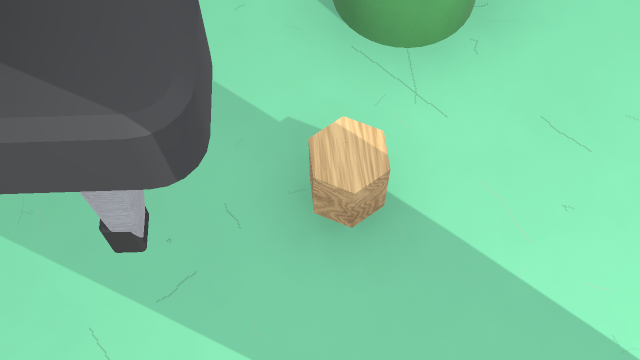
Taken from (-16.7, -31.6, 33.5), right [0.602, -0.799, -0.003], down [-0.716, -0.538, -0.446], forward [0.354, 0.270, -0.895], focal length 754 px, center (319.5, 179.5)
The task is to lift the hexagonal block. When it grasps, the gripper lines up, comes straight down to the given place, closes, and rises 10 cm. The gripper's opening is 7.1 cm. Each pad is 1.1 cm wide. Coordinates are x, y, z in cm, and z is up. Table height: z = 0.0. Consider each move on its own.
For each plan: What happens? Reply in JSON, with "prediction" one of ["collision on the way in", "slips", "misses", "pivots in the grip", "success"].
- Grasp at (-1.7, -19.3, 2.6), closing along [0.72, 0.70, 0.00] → {"prediction": "collision on the way in"}
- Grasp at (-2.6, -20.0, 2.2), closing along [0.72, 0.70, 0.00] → {"prediction": "collision on the way in"}
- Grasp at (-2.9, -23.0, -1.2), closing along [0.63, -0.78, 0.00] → {"prediction": "collision on the way in"}
